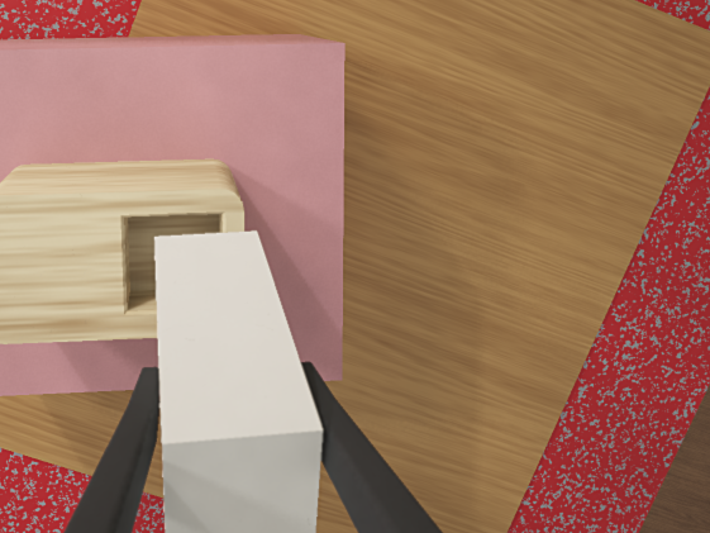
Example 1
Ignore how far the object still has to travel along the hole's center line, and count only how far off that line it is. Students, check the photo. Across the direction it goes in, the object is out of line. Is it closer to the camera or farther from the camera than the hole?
Farther

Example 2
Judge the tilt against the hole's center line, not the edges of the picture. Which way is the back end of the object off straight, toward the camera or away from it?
Away from the camera, by 11°.

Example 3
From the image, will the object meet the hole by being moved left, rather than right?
Yes

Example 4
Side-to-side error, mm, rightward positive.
10.0 mm

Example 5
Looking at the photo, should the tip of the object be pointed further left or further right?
It should be pointed further right.

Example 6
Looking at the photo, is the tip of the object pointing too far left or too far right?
It's pointing too far left.
